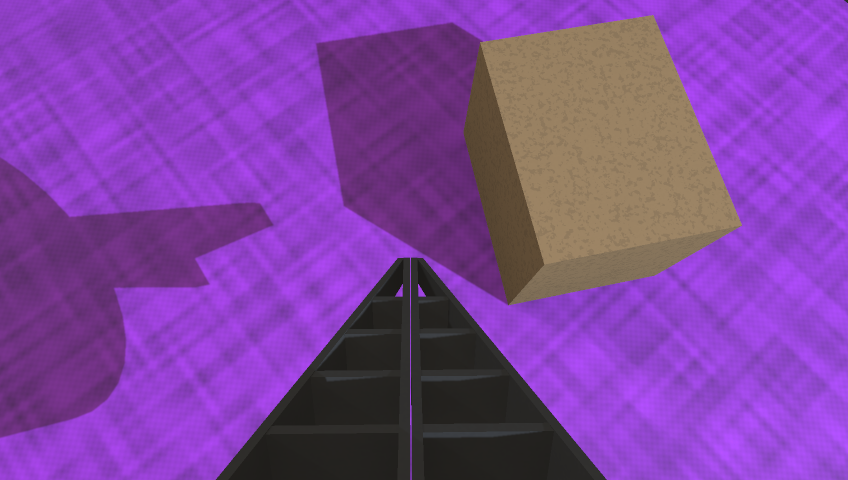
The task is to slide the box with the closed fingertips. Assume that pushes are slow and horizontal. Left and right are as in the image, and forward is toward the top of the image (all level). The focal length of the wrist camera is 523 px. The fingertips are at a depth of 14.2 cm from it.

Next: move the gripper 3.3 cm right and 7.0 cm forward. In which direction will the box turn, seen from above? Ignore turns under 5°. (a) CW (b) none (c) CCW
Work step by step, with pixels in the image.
The push goes from [410, 269] to [516, 56].
In the image, it goes mostly up.
The center of mass is at [575, 170]. Projected to the push's height, it's at [598, 135].
The push's line passes left of the center of mass.
Pushing up, left of the center of mass, turns it clockwise.
Answer: a
